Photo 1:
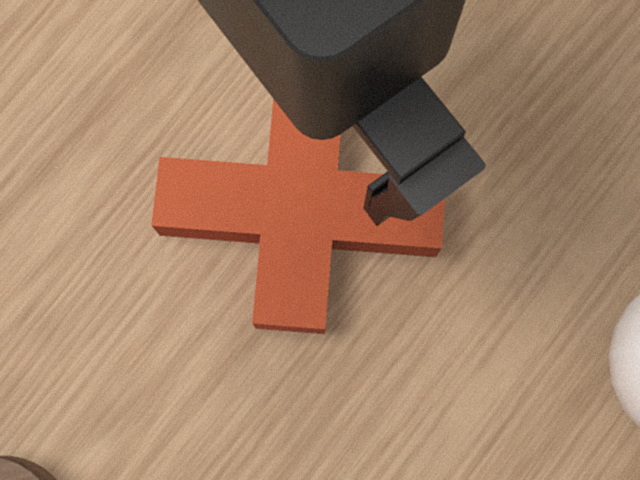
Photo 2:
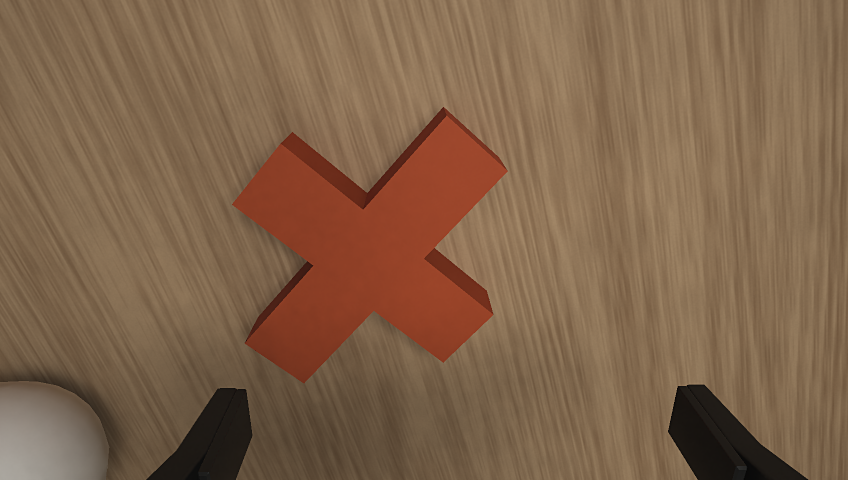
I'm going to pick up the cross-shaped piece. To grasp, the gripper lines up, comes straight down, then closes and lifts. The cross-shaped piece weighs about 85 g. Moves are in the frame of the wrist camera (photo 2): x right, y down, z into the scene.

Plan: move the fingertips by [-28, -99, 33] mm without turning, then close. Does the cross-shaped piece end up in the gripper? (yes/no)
no
